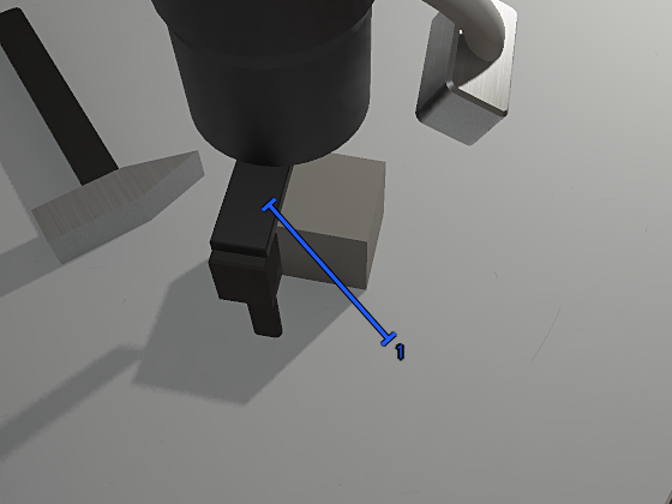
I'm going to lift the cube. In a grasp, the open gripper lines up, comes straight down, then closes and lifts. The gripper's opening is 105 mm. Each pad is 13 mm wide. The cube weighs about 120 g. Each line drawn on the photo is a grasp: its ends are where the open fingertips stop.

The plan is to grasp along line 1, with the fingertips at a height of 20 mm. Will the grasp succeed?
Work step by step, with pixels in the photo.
Open fingertips: [268, 204] and [388, 339]
Way in: clear.
The fingers overlap it by 31 mm from their tips.
They meet a corner or a slope.
That's too steep for friction to hold.
Answer: No
